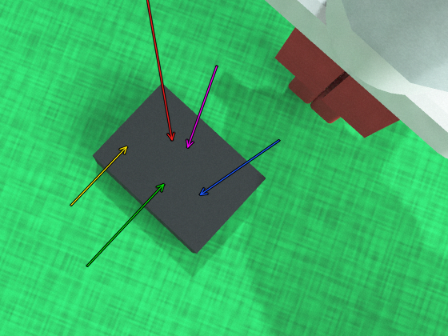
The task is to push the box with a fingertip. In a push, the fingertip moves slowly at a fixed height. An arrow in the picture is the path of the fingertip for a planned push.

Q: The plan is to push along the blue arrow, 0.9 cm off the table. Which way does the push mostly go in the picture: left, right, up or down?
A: left

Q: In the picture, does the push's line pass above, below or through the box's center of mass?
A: Below it

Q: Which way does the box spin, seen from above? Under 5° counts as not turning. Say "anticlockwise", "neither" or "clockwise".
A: clockwise
